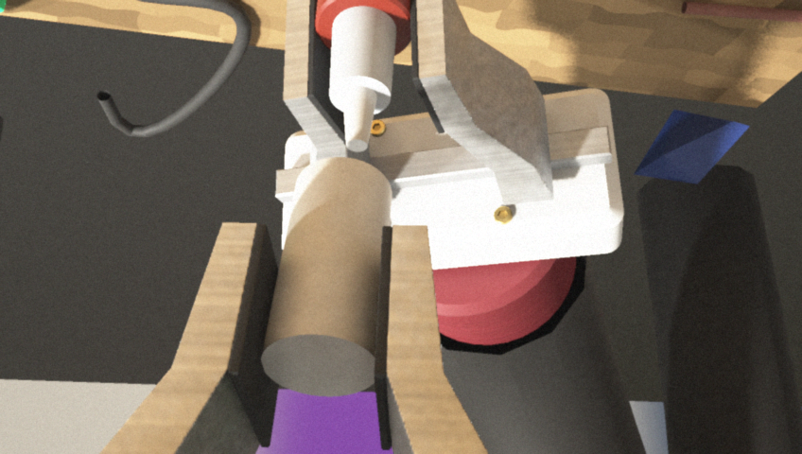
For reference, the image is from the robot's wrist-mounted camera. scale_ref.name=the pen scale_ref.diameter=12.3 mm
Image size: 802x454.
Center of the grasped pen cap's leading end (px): (344, 191)
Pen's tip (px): (356, 145)
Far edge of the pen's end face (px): (356, 151)
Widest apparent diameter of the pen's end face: 21 px
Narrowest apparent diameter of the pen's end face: 12 px
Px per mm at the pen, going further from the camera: 3.4
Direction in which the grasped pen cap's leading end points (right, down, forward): [0.04, -0.74, 0.67]
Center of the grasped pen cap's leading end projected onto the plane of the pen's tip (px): (347, 145)
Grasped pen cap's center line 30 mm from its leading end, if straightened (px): (331, 365)

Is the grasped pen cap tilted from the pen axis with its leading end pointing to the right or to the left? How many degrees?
Right, 2°

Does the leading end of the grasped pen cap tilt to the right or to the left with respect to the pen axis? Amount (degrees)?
Right, 2°

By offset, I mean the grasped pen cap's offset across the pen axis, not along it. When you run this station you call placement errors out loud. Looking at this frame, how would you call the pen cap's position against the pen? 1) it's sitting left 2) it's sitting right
1

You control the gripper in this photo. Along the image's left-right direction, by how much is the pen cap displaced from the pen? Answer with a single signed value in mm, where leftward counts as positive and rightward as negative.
+1.6 mm

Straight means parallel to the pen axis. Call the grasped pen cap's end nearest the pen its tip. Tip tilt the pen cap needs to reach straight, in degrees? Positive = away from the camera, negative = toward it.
-13°

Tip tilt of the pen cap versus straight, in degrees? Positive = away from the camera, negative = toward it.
+13°
